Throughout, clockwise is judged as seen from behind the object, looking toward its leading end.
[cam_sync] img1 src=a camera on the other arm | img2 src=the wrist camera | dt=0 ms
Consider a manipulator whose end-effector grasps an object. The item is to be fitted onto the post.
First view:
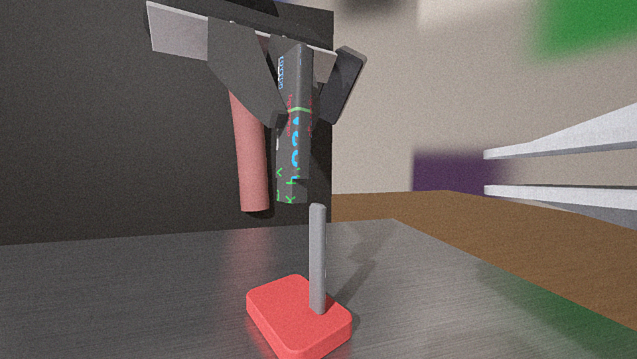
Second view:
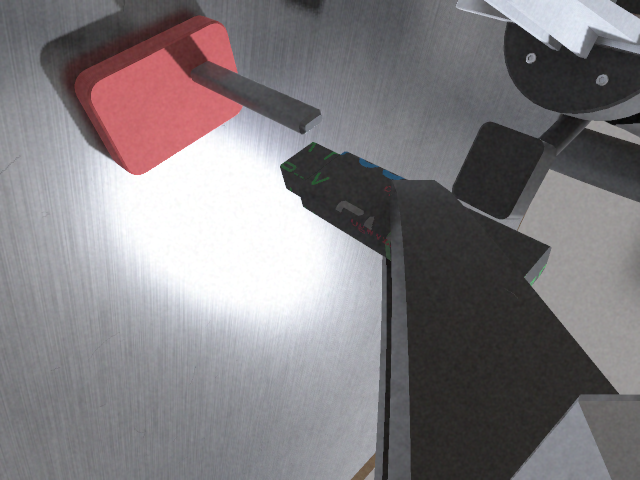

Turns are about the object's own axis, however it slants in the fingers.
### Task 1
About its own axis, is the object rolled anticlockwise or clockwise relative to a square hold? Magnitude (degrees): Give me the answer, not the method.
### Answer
9° anticlockwise

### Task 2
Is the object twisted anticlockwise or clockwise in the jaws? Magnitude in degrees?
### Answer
9° anticlockwise
